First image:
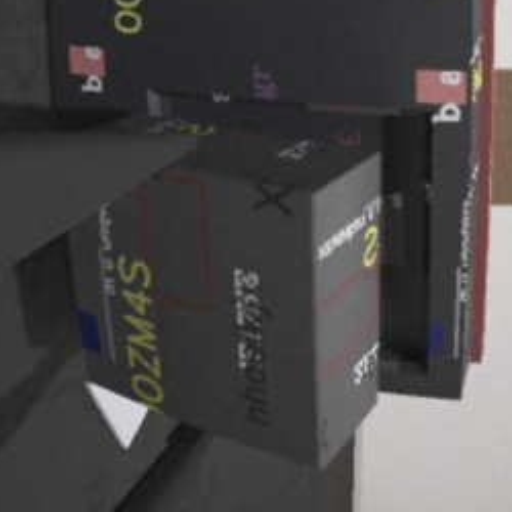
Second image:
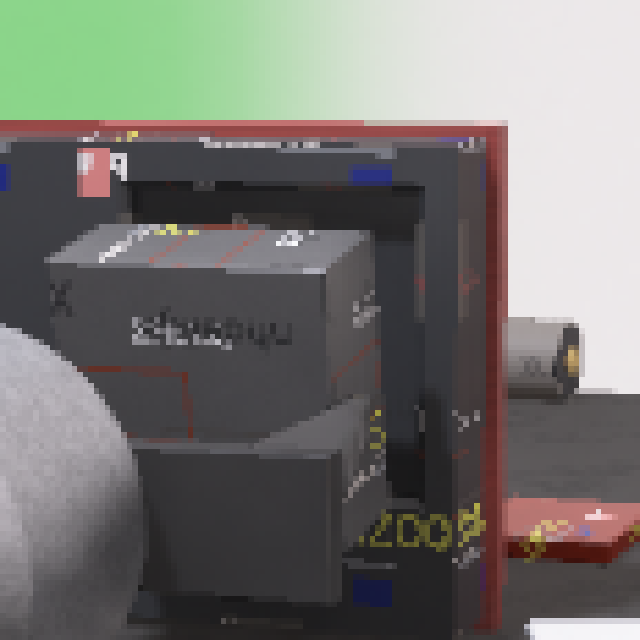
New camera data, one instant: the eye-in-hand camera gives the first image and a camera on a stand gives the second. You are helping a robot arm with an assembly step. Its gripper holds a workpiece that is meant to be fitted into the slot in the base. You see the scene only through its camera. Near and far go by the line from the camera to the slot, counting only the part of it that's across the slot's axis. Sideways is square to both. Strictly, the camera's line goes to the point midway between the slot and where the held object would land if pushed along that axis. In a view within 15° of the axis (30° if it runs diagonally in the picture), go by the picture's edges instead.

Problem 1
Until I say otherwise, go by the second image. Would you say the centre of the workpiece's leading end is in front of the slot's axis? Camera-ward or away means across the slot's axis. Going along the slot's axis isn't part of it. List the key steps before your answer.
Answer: The second image: leading end at (247, 364), slot at (269, 343)
The first image: leading end at (255, 259), slot at (285, 239)
Let g be the gap along the axis, d the offset away from the second image's camera, and s the offset downward in the second image
s ≈ 2.2 mm
In the second image it looks 5.6 mm out along the axis: 0.37 g + 0.93 d - 0.01 s = 5.6
In the first image it looks 7.4 mm out along the axis: 0.53 g - 0.44 d + 0.73 s = 7.4
Solving: g = 12.0 mm, d = 1.3 mm
So: No
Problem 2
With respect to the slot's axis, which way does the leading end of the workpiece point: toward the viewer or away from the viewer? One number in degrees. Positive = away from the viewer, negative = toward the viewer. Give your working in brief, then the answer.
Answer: Leading end at (247, 364)
20 mm back along its center line: (207, 396)
If it were straight, that would be at (210, 379)
The difference has a component of 9.5 px away from the viewer
At about 4.79 px/mm, that's 9.5 / 4.79 = 2.0 mm
Its back end leans asin(2.0 / 20) = 6° that way, so its leading end points toward the viewer
So: -6
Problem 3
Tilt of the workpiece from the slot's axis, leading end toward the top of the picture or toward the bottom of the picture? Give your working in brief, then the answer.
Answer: Leading end at (247, 364)
20 mm back along its center line: (207, 396)
If it were straight, that would be at (210, 379)
The difference has a component of 15.9 px toward the bottom of the picture
At about 5.2 px/mm, that's 15.9 / 5.2 = 3.1 mm
Its back end leans asin(3.1 / 20) = 9° that way, so its leading end points toward the top of the picture
So: Up
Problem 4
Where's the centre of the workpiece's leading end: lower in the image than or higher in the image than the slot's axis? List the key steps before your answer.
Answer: Leading end at (247, 364), slot at (269, 343)
Gap along the axis ≈ 11.9 mm
Pushed straight in, it lands at (268, 355)
Its miss has a component of 10.8 px toward the bottom of the picture
Scale that way ≈ 4.93 px/mm
Offset = 10.8 / 4.93 = 2.2 mm
So: Lower
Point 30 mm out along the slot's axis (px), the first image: (233, 301)
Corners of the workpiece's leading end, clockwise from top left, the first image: (144, 113), (381, 150), (379, 401), (160, 336)
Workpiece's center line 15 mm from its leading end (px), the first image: (214, 285)
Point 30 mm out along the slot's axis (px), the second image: (215, 364)
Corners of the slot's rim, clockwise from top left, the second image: (126, 189), (414, 194), (414, 500), (133, 483)
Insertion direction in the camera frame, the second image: [0.37, -0.22, 0.90]
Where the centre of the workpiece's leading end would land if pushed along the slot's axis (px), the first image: (274, 237)
